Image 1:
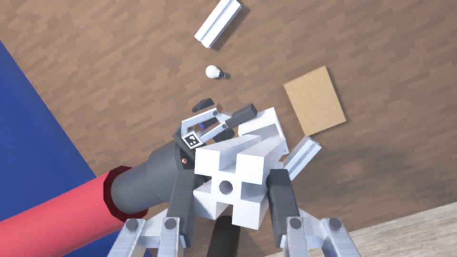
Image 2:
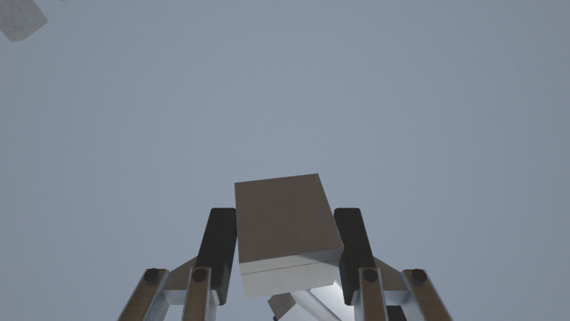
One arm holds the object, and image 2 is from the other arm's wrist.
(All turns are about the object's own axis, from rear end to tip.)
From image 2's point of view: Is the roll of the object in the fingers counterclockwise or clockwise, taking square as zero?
Counterclockwise

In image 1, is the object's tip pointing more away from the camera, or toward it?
Away
